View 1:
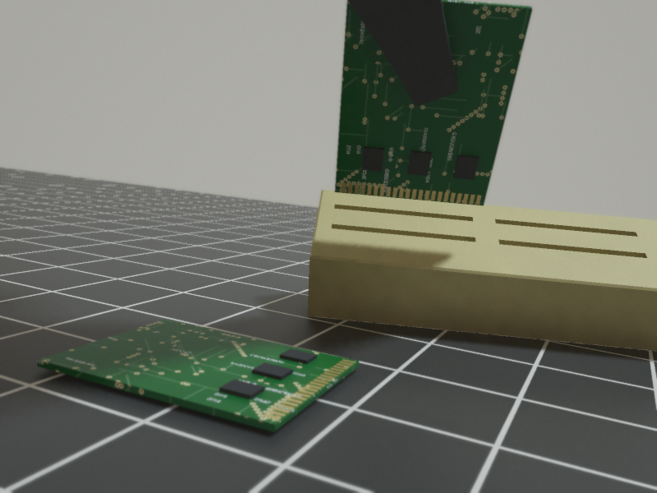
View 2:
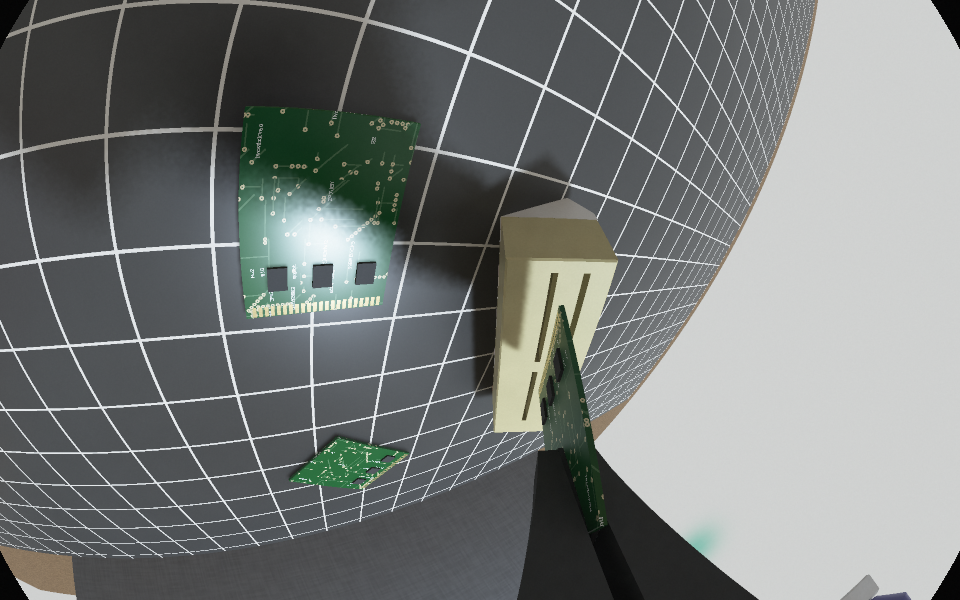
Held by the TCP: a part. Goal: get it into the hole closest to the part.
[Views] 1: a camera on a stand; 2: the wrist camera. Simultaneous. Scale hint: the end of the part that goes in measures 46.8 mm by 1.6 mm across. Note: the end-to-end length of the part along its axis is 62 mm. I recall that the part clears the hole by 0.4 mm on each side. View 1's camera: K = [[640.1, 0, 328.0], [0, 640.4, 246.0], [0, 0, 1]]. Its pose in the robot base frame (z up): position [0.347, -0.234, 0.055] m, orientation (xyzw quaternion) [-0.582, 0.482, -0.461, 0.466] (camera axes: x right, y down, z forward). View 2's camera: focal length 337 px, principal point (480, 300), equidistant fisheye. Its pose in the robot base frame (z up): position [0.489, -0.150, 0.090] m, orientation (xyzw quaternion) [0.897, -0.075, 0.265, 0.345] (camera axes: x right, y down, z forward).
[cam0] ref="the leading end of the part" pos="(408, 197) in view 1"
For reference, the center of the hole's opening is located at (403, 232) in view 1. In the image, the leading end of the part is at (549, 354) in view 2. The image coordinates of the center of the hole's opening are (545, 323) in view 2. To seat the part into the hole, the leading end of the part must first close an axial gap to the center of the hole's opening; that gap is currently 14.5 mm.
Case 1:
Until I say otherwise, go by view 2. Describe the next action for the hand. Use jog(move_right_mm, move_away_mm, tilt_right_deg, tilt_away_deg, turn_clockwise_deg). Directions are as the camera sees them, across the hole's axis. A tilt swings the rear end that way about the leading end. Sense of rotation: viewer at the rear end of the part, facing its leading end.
jog(0.4, 0.1, 0, 0, 0)
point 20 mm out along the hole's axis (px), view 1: (411, 182)
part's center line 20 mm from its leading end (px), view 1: (417, 142)
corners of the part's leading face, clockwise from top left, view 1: (336, 189), (481, 203), (482, 206), (336, 192)
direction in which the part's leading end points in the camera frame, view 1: [-0.05, 0.77, 0.64]
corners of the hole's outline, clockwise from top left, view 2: (551, 272), (558, 272), (540, 361), (534, 361)
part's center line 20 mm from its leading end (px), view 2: (557, 404)
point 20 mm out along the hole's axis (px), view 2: (552, 367)
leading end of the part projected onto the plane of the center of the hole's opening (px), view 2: (544, 323)
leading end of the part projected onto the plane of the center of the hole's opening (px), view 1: (403, 233)
